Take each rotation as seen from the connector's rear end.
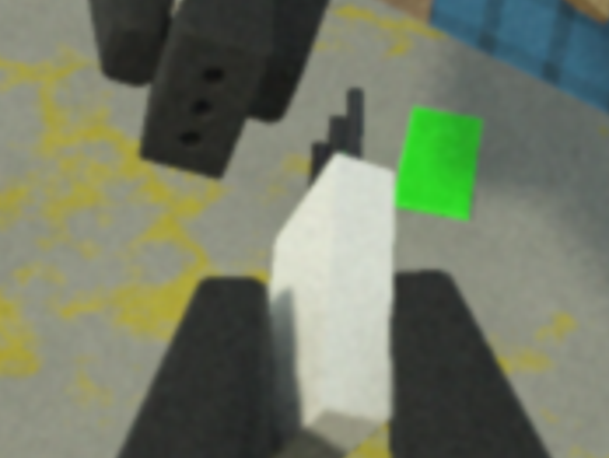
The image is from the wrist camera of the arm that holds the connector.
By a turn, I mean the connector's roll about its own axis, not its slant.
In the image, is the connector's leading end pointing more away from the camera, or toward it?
Away
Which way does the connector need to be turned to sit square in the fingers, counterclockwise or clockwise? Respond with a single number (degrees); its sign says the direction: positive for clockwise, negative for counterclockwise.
-25
